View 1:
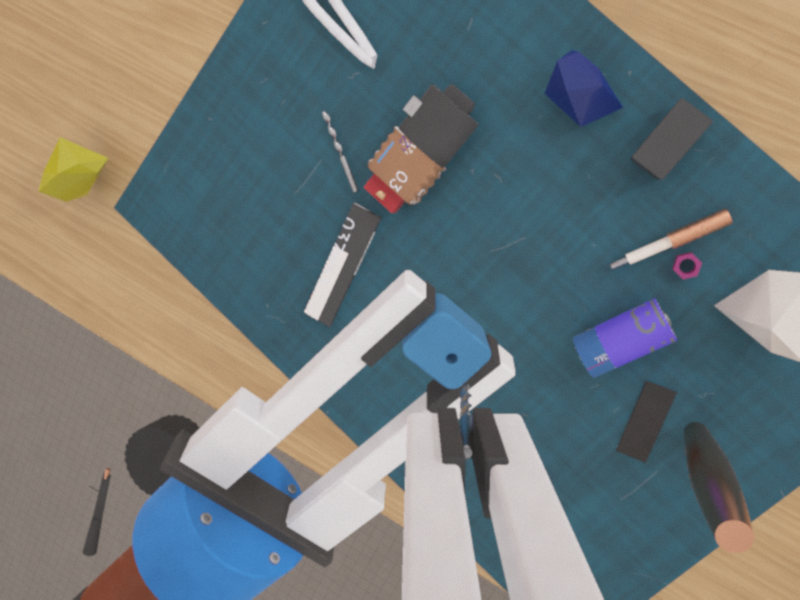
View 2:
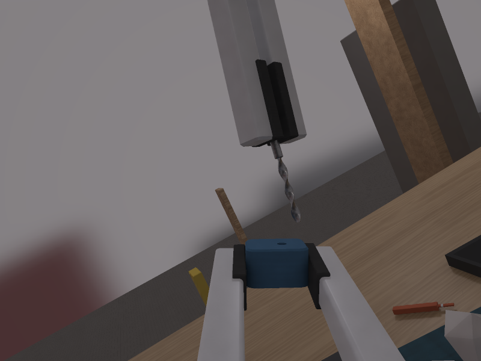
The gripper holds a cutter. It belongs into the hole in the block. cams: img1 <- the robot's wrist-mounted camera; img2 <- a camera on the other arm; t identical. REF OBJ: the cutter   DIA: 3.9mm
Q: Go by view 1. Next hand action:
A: Tilt the cutter's tail end 4 degrees to the right and 16 degrees away from the viewer, pivoting on its leading end. Move the cutter 2.4 mm to the left and 7.0 mm toward the viewer. Then push it straight in.

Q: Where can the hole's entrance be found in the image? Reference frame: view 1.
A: (451, 358)

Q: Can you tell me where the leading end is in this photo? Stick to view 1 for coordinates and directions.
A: (465, 389)

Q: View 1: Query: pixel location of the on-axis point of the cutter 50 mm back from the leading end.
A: (465, 448)

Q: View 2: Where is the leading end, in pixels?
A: (298, 221)

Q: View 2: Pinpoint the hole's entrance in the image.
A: (281, 243)

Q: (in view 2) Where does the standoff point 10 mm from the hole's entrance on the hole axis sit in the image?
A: (281, 221)

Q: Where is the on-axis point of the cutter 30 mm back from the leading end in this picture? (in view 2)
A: (278, 156)

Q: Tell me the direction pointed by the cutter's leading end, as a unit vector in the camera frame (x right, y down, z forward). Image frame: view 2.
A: [0.29, 0.96, -0.02]

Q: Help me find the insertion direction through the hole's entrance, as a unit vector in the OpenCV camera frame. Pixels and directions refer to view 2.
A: [0.01, 1.00, 0.08]

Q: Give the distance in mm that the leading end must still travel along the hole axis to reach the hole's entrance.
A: 10.1 mm

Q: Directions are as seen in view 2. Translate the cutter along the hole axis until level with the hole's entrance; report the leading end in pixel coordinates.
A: (298, 244)

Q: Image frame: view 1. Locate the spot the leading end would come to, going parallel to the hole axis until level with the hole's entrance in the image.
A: (462, 373)

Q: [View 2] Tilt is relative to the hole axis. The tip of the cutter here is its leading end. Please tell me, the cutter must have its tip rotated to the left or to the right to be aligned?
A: To the left.
